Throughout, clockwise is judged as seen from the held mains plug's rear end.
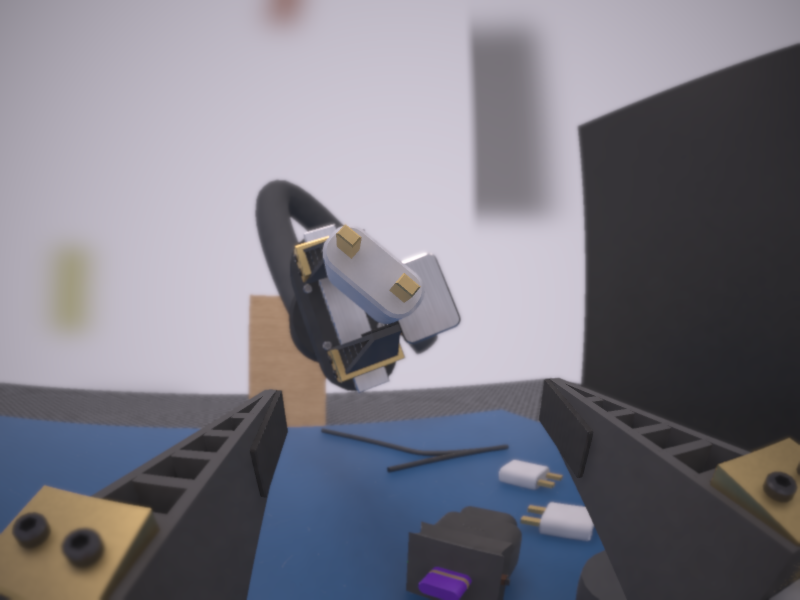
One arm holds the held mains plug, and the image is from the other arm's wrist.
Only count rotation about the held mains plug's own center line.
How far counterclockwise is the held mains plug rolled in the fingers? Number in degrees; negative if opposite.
-31
